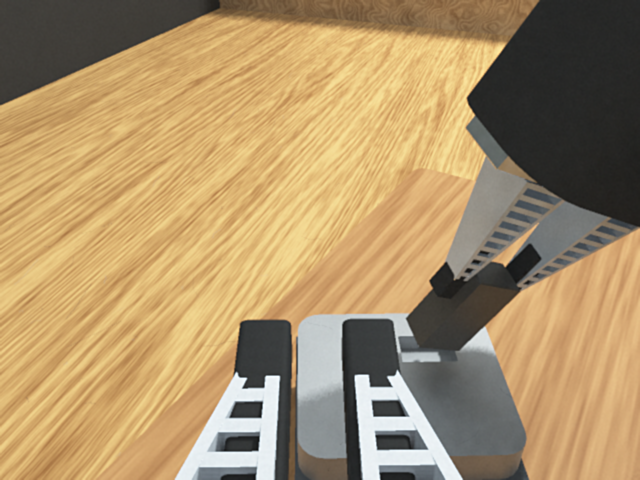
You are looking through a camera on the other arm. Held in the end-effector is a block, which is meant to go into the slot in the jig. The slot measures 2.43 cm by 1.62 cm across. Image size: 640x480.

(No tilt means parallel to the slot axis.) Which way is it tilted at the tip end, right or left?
left
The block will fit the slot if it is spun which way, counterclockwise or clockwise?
clockwise
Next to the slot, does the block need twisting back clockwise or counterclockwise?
clockwise
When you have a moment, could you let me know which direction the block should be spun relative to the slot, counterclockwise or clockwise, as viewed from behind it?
Clockwise
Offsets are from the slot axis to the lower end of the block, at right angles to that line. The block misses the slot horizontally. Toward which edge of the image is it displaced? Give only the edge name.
right
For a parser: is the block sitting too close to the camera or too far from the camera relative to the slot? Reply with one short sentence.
It is too close to the camera.
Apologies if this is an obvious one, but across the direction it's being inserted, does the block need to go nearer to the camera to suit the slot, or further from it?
further
